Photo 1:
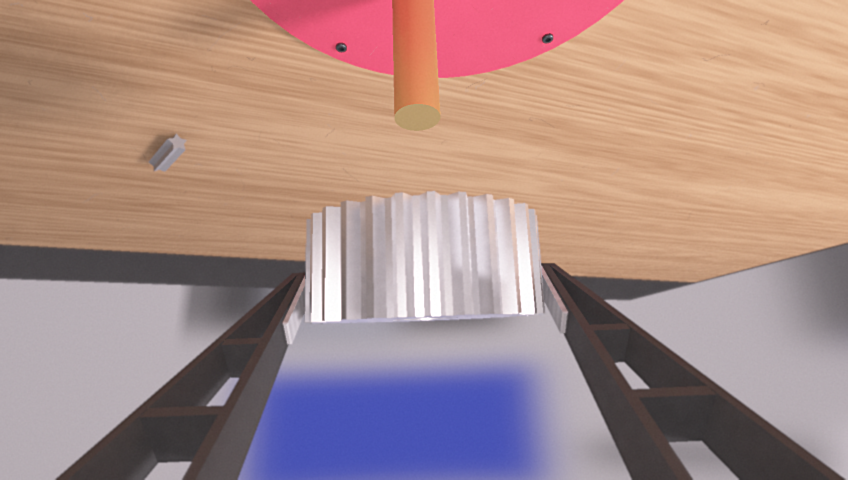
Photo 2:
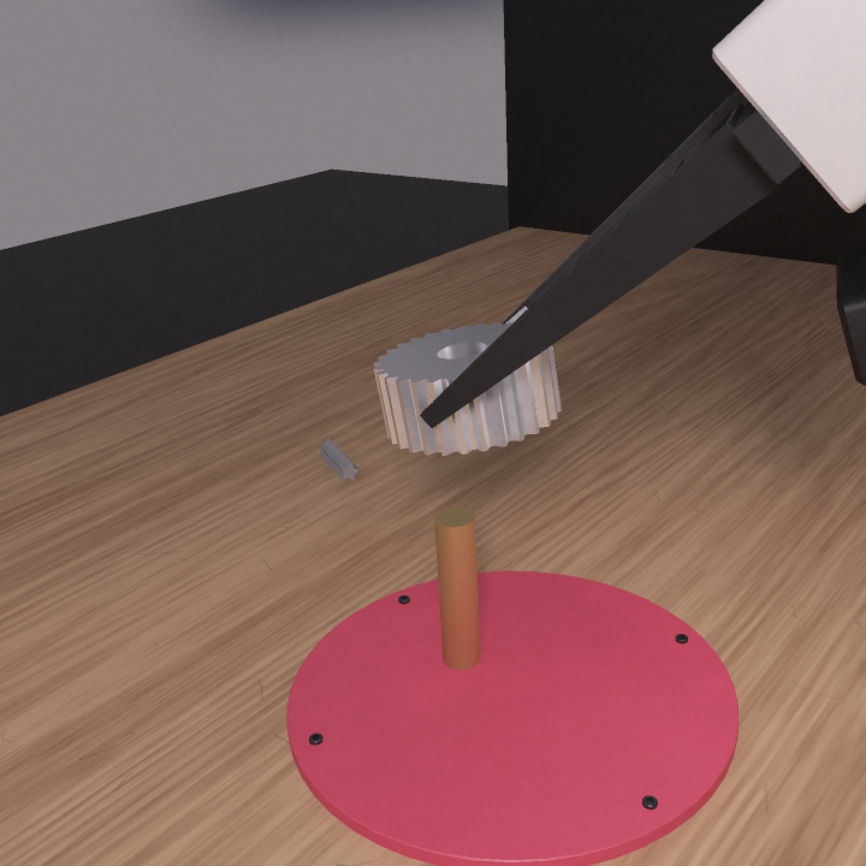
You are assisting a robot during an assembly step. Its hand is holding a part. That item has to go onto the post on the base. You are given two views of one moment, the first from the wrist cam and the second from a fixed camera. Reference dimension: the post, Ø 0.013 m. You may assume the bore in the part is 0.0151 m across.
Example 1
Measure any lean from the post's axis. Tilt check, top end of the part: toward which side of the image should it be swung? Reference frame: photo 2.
Right
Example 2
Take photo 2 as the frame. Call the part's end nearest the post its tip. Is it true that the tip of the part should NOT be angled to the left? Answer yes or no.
no
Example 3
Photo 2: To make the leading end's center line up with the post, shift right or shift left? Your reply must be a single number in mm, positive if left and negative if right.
7
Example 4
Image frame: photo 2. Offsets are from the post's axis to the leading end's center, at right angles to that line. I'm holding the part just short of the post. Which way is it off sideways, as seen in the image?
Right.
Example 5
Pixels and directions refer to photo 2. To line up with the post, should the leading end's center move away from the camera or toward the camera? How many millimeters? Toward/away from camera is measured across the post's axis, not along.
away, 3 mm
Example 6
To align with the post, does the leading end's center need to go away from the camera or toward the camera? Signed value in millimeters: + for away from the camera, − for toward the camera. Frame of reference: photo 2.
3
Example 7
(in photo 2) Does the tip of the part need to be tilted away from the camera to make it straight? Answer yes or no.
yes
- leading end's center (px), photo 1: (421, 225)
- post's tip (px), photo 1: (417, 118)
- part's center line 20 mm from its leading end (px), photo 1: (424, 309)
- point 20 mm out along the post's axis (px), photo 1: (419, 182)
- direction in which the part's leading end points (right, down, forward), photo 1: [-0.04, -0.98, 0.19]
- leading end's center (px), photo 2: (473, 418)
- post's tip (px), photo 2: (454, 517)
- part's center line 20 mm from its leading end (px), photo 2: (463, 357)
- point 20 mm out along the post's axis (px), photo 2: (451, 461)
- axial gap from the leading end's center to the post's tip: 35 mm
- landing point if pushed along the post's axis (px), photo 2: (477, 520)
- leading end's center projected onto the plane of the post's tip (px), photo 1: (416, 100)
